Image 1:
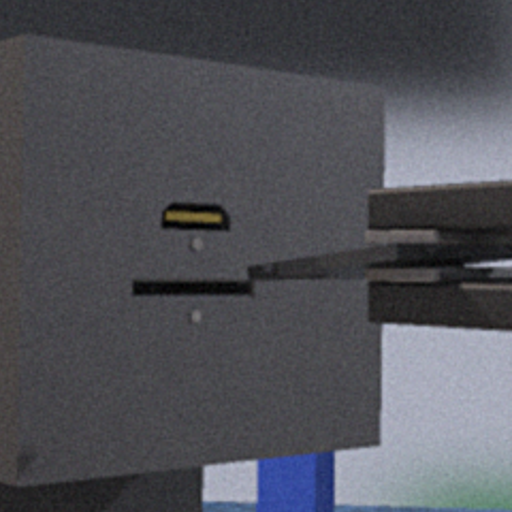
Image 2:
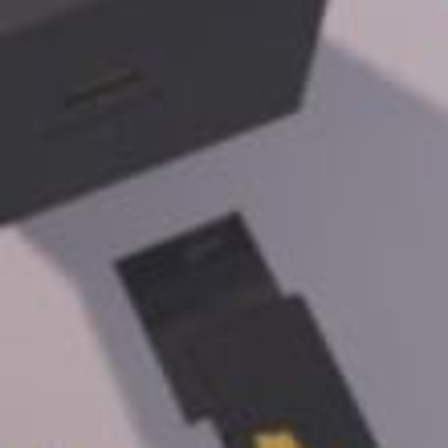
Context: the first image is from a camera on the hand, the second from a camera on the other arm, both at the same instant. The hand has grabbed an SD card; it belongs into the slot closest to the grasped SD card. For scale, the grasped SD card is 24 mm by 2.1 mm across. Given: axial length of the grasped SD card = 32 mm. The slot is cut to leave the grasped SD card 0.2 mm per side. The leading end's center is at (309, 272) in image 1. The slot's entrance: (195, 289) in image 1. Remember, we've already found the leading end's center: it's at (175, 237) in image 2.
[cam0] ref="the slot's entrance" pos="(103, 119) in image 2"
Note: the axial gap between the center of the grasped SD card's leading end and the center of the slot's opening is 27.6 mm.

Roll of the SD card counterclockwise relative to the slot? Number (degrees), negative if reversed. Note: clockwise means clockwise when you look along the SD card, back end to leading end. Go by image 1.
1
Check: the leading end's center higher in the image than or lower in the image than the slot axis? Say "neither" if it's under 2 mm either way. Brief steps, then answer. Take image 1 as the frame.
Leading end at (309, 272), slot at (195, 289)
Gap along the axis ≈ 27.6 mm
Pushed straight in, it lands at (206, 271)
Its miss has a component of 18.2 px toward the top of the picture
Scale that way ≈ 5.81 px/mm
Offset = 18.2 / 5.81 = 3.1 mm
So: Higher
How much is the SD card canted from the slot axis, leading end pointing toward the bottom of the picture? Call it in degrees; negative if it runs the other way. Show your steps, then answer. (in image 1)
Leading end at (309, 272)
30 mm back along its center line: (450, 252)
If it were straight, that would be at (451, 275)
The difference has a component of 22.4 px toward the top of the picture
At about 7.37 px/mm, that's 22.4 / 7.37 = 3.0 mm
Its back end leans asin(3.0 / 30) = 6° that way, so its leading end points toward the bottom of the picture
So: 6
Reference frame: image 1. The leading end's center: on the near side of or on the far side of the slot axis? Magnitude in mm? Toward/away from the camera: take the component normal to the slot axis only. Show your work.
Image 1: leading end at (309, 272), slot at (195, 289)
Image 2: leading end at (175, 237), slot at (103, 119)
Let g be the gap along the axis, d the offset away from image 1's camera, and s the offset downward in image 1
s ≈ -3.1 mm
In image 1 it looks 17.4 mm out along the axis: 0.57 g + 0.82 d + 0.01 s = 17.4
In image 2 it looks 23.7 mm out along the axis: 0.9 g + 0.08 d + 0.43 s = 23.7
Solving: g = 27.6 mm, d = 2.0 mm
So: 2.0 mm to the far side
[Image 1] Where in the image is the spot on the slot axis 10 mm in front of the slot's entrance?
(229, 290)
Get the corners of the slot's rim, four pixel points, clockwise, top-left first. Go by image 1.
(134, 281), (252, 282), (251, 295), (134, 296)
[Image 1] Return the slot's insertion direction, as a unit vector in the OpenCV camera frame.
[-0.64, 0.00, 0.77]
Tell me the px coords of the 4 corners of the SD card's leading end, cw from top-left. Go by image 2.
(111, 260), (238, 208), (238, 214), (112, 265)
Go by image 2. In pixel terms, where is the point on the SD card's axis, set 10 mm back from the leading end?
(199, 285)
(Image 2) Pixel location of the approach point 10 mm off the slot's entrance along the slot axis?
(124, 165)
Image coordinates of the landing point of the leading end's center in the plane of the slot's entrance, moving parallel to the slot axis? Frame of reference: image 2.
(114, 107)
